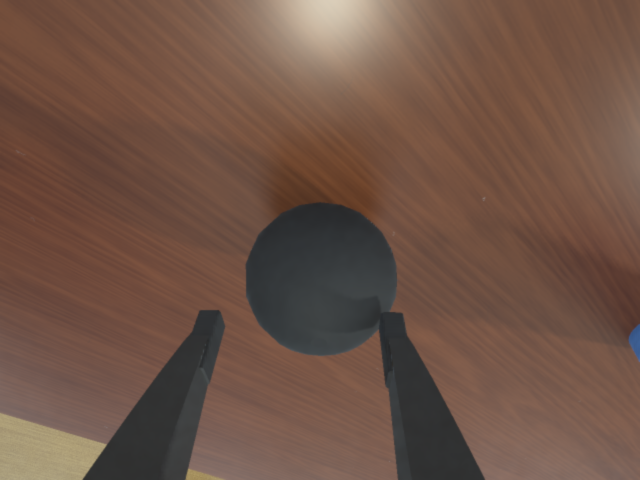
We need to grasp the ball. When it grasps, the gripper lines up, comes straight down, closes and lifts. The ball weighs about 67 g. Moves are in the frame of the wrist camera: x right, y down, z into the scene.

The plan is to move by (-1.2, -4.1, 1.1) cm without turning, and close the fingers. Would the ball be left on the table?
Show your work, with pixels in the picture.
Open fingertips: (199, 204) and (343, 204)
Their height above the table: 1.9 cm
Way in: a finger hits the ball at (347, 263).
Answer: Yes

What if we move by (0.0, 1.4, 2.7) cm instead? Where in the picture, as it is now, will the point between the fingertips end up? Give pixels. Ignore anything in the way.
(304, 338)

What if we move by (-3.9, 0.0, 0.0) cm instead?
(188, 319)

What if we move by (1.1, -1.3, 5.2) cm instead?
(328, 269)

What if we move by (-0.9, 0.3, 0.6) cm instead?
(276, 323)

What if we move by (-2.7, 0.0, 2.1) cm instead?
(235, 307)

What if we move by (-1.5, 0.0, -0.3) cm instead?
(255, 321)

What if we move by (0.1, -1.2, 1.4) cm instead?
(305, 278)

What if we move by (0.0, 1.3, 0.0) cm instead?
(301, 356)
